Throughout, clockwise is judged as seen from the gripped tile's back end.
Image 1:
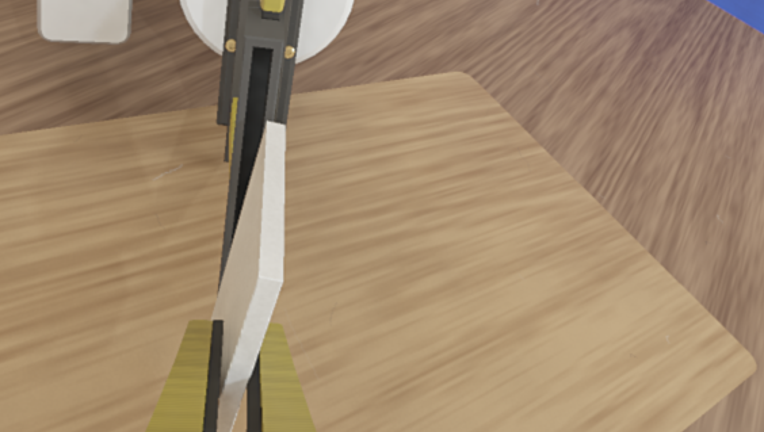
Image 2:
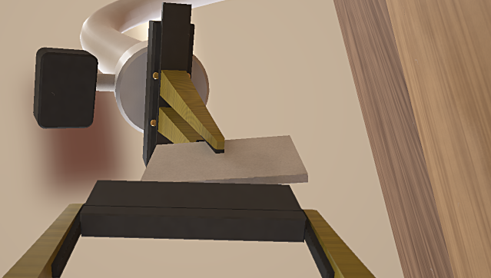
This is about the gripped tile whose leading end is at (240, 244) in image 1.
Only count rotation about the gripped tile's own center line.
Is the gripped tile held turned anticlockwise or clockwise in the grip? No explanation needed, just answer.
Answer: clockwise
